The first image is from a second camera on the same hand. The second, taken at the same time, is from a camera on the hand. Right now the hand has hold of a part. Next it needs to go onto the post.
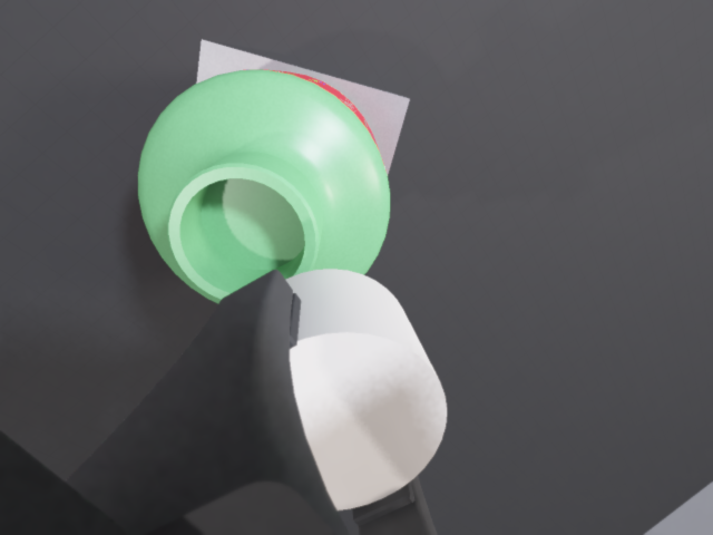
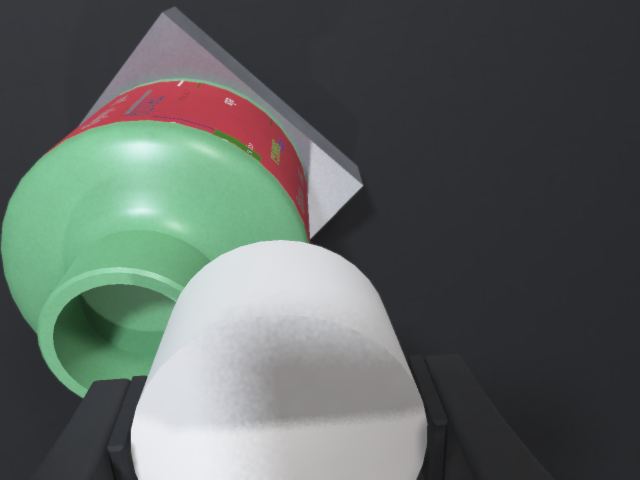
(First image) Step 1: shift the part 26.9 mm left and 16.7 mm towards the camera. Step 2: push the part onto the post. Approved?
Not yet. Tilt the part's rear end 6° left and 4° away from the camera, pivoting on its leading end. Then make that move, and slide it straight on.
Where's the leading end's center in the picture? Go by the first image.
(327, 346)
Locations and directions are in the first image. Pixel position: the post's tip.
(242, 240)
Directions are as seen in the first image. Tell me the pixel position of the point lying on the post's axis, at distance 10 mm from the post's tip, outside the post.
(232, 255)
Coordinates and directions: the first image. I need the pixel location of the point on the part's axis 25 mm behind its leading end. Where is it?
(337, 415)
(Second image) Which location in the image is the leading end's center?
(280, 343)
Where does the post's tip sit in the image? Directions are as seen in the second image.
(129, 347)
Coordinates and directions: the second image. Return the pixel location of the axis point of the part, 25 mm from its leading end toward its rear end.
(281, 429)
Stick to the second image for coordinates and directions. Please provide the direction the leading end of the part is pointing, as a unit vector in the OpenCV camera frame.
[-0.07, -0.33, 0.94]
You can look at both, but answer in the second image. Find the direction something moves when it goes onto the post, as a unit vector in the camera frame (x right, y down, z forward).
[-0.04, -0.45, 0.89]
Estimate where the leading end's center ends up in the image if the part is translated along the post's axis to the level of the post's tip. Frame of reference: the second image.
(281, 316)
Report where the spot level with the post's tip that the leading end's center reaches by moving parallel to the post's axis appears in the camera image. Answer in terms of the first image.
(328, 327)
